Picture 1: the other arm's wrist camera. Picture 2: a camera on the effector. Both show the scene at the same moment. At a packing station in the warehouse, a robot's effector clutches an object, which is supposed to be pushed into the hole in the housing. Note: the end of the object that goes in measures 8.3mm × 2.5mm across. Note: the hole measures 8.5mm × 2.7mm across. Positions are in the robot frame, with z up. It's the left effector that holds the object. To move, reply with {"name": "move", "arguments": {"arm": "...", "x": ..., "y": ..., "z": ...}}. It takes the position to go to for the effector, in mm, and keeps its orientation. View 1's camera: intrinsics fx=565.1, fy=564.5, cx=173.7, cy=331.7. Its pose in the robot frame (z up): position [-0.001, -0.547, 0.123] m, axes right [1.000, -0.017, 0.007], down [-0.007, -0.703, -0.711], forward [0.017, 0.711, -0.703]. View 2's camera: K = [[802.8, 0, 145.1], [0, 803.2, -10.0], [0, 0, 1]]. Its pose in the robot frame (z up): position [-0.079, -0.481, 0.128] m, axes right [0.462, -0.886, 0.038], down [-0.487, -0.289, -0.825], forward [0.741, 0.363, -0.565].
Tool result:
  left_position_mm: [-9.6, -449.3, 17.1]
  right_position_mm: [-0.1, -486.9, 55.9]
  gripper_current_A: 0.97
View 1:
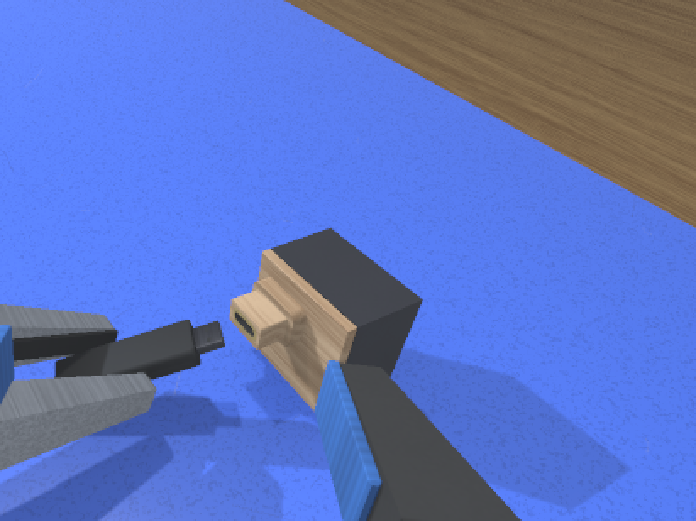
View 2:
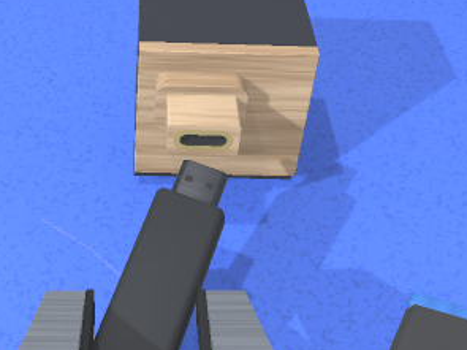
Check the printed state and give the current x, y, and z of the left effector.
[-9.6, -449.3, 17.1]
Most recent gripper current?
0.97 A
